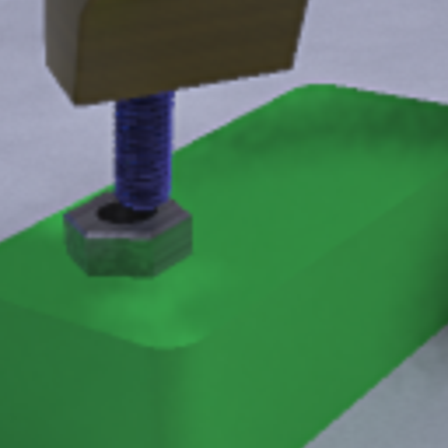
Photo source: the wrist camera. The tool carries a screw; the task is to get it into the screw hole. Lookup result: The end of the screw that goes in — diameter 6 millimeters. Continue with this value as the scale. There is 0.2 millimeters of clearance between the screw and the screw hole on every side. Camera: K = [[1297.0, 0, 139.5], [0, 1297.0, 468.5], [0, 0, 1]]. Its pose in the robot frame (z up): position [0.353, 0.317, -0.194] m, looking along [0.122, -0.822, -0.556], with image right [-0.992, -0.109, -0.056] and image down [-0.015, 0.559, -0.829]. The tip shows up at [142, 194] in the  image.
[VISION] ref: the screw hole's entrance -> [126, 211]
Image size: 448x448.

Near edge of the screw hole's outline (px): [127, 224]
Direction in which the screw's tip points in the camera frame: [-0.02, 0.71, 0.70]
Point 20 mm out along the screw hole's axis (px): [113, 14]
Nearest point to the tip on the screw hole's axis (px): [125, 197]
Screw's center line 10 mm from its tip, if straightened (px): [136, 98]
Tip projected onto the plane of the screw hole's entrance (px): [143, 208]
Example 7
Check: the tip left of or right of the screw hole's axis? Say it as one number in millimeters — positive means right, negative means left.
+1.7
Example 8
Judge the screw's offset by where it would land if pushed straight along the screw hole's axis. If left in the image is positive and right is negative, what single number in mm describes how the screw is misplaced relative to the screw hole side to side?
-1.7 mm
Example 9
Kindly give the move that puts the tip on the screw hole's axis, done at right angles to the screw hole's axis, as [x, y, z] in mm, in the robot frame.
[1.6, 0.8, 0.0]
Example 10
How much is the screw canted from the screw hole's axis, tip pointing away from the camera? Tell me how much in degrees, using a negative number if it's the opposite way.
+11
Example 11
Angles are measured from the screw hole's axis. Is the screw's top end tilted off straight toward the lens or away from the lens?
Toward the lens, 11 degrees.
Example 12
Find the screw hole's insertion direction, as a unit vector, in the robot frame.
[0.00, 0.00, -1.00]
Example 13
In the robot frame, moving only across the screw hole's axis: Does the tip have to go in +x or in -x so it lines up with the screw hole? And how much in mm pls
+x, 1.6 mm
